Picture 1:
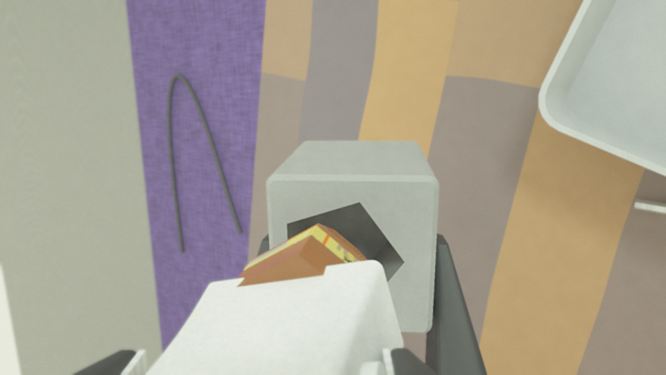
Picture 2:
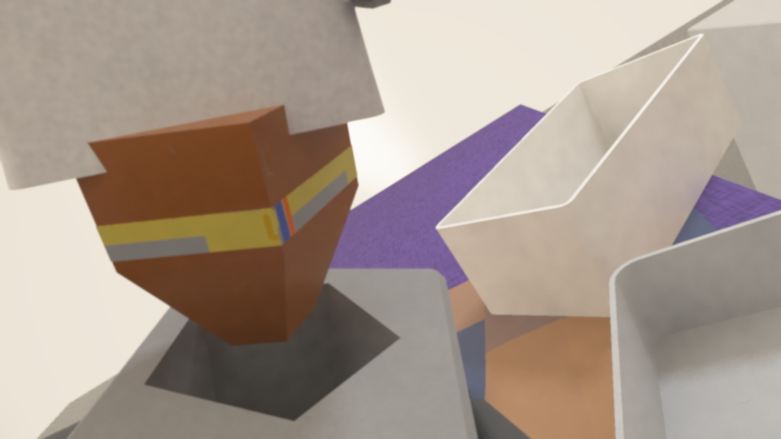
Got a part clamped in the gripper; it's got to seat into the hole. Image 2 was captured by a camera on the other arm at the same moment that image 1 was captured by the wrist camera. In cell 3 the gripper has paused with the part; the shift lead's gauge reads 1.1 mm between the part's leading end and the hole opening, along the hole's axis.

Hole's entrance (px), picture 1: (339, 260)
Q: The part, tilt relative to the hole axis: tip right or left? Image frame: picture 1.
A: Right
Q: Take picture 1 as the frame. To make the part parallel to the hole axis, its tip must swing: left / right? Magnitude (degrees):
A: 7° left
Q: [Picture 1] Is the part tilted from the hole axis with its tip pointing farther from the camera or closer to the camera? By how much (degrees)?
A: 7° closer
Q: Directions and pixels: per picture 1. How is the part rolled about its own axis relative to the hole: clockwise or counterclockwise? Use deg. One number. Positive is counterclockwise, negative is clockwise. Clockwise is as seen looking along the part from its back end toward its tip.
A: 14
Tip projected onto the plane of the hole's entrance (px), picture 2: (270, 326)
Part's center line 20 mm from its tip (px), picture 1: (312, 296)
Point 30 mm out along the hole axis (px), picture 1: (327, 324)
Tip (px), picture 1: (333, 252)
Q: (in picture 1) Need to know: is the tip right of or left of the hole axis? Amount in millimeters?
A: 1.9 mm left
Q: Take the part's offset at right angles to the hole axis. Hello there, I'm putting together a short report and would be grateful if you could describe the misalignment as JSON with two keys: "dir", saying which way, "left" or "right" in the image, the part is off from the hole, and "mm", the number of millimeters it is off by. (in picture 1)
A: {"dir": "left", "mm": 1.9}
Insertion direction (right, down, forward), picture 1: [0.09, -0.27, 0.96]
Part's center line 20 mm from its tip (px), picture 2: (229, 185)
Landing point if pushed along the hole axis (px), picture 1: (334, 250)
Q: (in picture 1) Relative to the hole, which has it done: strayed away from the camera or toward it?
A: toward
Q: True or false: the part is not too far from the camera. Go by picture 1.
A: True
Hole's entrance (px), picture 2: (276, 337)
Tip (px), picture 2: (269, 319)
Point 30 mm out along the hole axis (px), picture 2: (255, 109)
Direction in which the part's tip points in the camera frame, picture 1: [0.22, -0.35, 0.91]
